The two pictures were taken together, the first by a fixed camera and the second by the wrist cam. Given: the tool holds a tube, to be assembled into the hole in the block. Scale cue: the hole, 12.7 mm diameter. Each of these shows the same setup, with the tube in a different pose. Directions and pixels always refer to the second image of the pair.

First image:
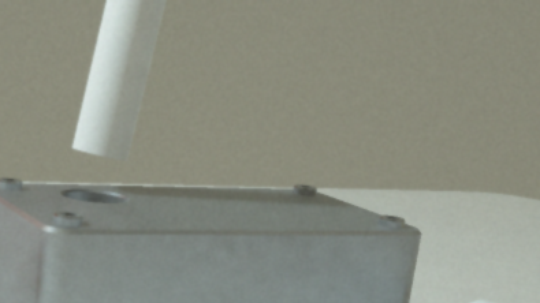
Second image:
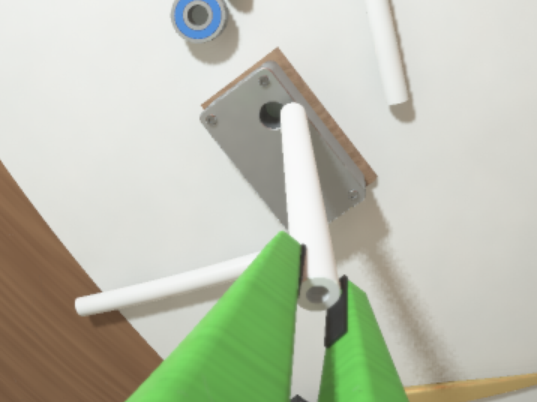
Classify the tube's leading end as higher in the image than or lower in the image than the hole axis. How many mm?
Higher, 2.2 mm

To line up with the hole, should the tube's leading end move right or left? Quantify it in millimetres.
Left, 9.6 mm

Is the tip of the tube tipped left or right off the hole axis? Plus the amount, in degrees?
Left, 7°

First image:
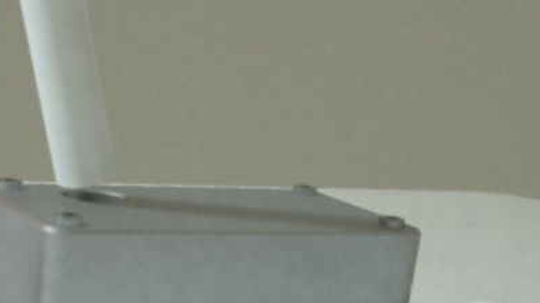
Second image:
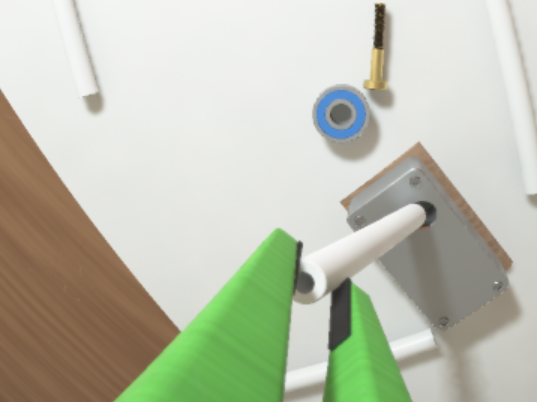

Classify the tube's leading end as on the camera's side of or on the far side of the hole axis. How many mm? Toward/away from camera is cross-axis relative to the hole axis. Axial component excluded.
Camera's side, 1.7 mm

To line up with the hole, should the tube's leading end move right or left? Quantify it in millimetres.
Right, 4.2 mm

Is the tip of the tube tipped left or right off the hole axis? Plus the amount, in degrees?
Right, 12°

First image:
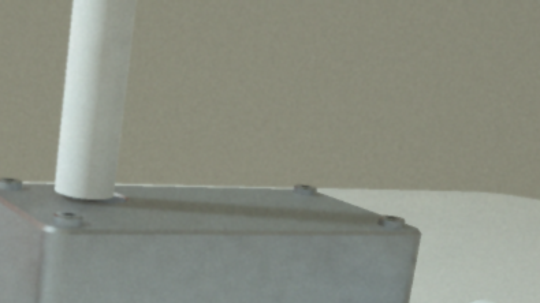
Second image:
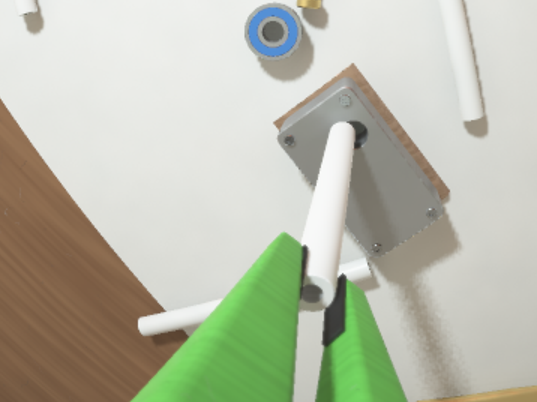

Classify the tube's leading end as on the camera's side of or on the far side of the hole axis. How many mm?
Camera's side, 0.7 mm

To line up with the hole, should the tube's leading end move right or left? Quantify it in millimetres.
Right, 4.9 mm

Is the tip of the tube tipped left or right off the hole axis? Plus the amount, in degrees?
Right, 2°
